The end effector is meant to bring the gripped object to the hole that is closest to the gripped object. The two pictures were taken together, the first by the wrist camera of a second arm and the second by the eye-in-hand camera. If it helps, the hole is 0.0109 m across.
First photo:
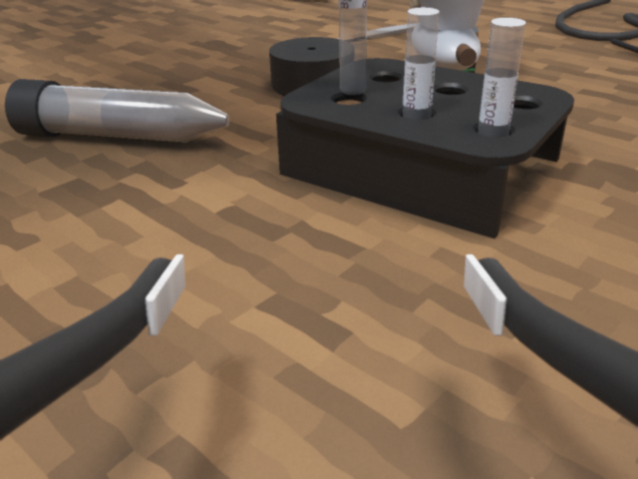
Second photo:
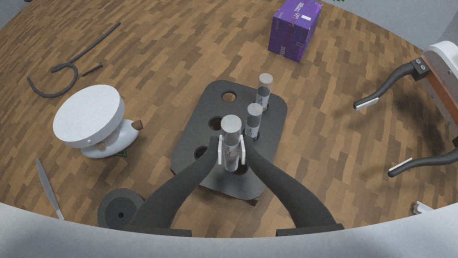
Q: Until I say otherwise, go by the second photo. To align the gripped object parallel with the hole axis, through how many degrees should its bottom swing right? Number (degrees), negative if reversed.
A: 0
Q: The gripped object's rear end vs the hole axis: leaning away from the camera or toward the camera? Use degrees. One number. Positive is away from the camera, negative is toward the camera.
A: -1
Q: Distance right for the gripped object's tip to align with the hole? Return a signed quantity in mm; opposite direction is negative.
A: 6
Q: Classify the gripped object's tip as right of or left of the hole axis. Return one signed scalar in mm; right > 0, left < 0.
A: -6
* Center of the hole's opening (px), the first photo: (348,97)
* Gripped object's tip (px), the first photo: (353,90)
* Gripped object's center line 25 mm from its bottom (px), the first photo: (352,20)
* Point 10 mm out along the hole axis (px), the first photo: (349,70)
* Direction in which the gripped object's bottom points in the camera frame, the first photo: [0.04, 0.84, 0.53]
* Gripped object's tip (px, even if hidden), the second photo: (231,165)
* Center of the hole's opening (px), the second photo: (239,166)
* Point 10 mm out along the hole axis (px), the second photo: (239,161)
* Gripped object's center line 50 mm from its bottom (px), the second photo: (231,133)
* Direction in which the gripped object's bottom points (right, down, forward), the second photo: [0.01, 0.47, 0.89]
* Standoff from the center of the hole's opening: 1 mm
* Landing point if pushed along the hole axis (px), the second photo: (231,166)
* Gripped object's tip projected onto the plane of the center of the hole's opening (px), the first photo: (353,92)
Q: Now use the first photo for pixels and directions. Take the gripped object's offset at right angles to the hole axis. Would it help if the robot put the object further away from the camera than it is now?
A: No
